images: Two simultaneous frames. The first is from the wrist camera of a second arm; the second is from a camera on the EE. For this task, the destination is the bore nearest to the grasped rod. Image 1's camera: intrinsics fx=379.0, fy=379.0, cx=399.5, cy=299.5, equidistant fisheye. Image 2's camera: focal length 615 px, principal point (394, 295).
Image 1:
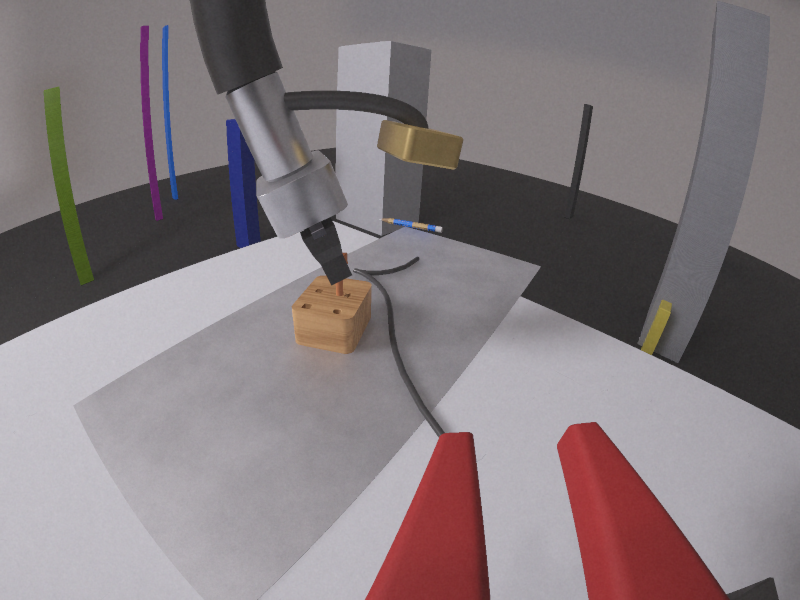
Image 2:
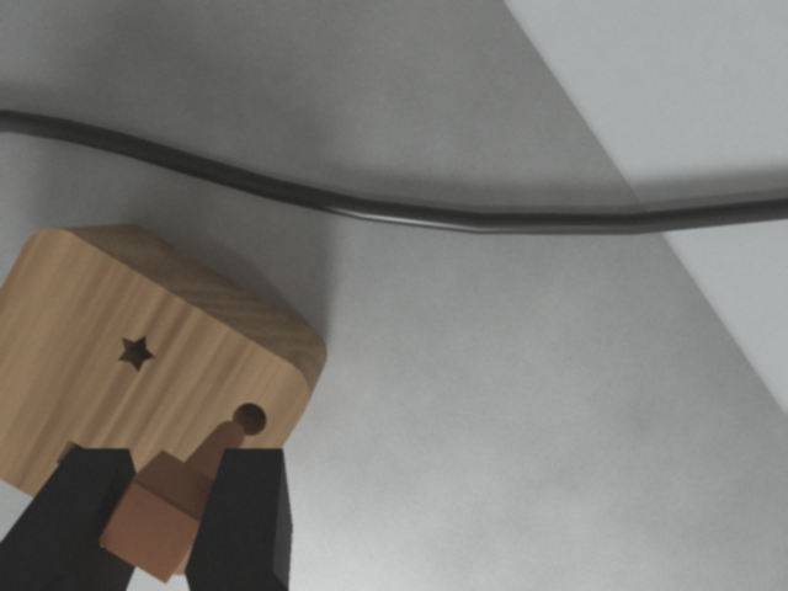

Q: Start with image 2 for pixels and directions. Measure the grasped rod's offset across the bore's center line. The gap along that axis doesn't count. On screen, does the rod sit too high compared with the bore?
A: Yes
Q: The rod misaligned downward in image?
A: No
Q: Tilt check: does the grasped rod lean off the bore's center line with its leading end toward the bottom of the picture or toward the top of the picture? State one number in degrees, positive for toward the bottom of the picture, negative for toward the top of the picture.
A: 0
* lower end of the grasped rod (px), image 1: (339, 294)
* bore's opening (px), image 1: (337, 311)
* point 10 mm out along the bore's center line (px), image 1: (337, 302)
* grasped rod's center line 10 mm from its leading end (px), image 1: (339, 284)
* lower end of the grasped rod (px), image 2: (229, 435)
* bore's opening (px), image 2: (249, 419)
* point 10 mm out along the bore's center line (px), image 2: (238, 434)
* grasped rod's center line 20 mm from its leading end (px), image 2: (194, 477)
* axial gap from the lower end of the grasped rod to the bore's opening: 17 mm
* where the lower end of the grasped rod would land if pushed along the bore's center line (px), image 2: (249, 408)
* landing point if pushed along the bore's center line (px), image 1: (340, 311)
